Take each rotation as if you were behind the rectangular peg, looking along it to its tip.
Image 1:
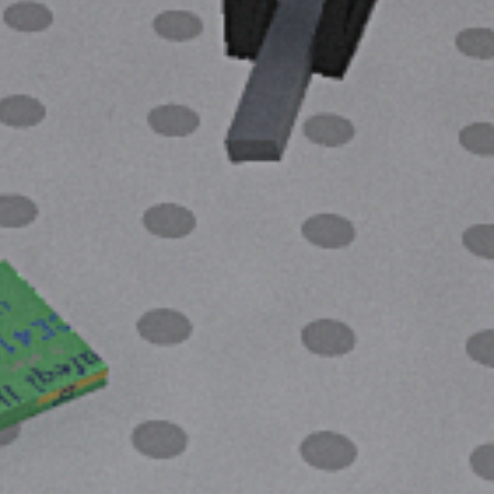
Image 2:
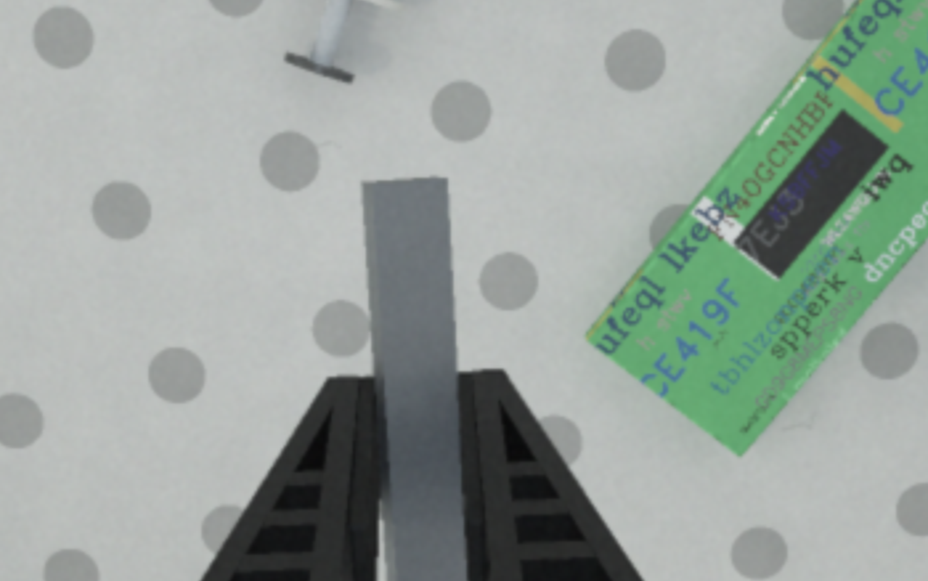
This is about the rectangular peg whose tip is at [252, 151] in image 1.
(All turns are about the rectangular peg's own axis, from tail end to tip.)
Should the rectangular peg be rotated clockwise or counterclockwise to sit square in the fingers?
Counterclockwise
